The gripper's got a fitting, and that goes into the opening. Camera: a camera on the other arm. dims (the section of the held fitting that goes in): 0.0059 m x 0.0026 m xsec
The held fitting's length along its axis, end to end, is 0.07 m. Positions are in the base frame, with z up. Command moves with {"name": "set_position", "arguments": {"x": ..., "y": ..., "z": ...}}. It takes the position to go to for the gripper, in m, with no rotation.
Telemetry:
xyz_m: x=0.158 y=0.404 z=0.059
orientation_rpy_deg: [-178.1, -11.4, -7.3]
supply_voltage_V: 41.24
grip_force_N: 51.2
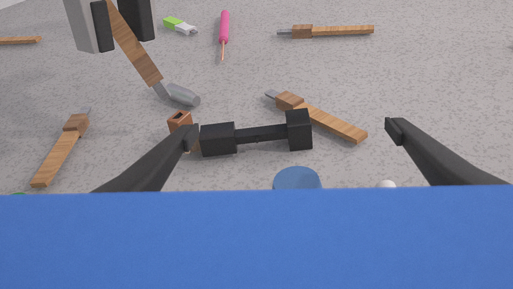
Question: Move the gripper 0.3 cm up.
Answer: {"name": "set_position", "arguments": {"x": 0.158, "y": 0.404, "z": 0.062}}
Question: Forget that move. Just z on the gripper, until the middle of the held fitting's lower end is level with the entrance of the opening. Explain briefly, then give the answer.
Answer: Now at x=0.158 y=0.404 z=0.059
Move by x=0.000 y=0.000 z=-0.011
x: 0.158 + 0.000 = 0.158
y: 0.404 + 0.000 = 0.404
z: 0.059 - 0.011 = 0.048
=> {"name": "set_position", "arguments": {"x": 0.158, "y": 0.404, "z": 0.048}}
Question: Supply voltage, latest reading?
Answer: 41.24 V
